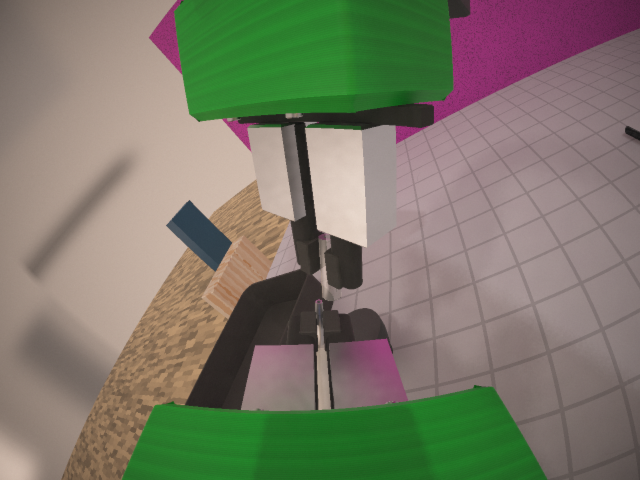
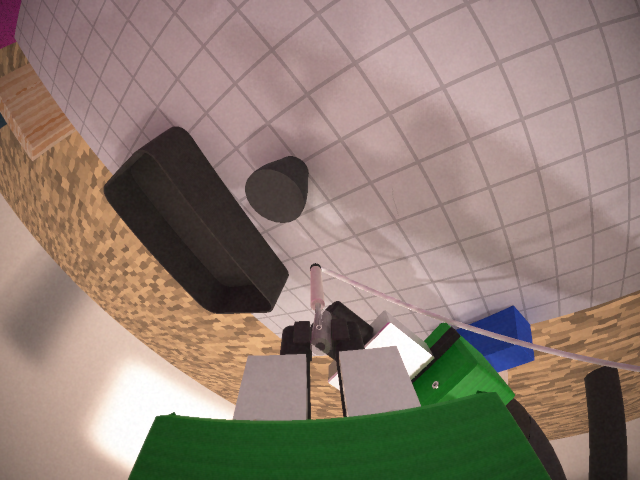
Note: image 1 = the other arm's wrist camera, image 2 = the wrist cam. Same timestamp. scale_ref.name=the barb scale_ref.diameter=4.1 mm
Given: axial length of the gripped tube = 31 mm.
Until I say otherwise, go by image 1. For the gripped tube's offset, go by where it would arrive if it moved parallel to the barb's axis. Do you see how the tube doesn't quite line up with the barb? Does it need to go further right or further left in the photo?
It needs to go further left.
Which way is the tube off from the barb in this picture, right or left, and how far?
Right, 6.4 mm
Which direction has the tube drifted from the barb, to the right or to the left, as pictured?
It has drifted to the right.
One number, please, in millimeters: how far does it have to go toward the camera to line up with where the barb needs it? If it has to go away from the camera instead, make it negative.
+2.8 mm
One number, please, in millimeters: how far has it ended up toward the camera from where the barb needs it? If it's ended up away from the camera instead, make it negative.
-2.8 mm
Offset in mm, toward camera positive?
-2.8 mm
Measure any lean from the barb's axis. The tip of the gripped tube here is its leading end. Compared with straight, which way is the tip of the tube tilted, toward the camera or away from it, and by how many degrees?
Toward the camera, 5.0°
